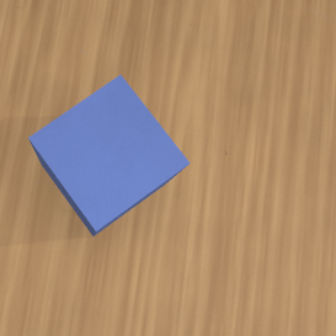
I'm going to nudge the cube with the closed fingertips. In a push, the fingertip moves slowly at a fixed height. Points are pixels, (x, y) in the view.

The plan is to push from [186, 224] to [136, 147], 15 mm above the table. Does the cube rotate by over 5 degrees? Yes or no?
Yes
